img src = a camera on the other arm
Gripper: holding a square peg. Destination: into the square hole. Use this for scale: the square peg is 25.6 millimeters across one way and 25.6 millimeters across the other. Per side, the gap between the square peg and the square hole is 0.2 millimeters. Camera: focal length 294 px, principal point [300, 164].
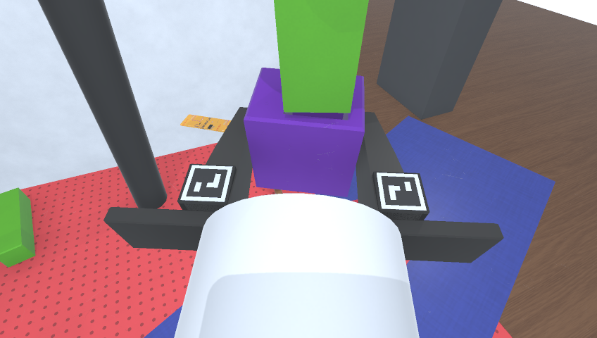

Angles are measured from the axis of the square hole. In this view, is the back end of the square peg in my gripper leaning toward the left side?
Yes

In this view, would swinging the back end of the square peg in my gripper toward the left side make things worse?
Yes

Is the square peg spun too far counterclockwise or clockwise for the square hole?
Counterclockwise

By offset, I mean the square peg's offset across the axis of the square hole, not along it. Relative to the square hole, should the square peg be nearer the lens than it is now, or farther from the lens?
Farther

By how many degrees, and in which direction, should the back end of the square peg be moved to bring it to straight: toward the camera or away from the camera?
2°, away from the camera
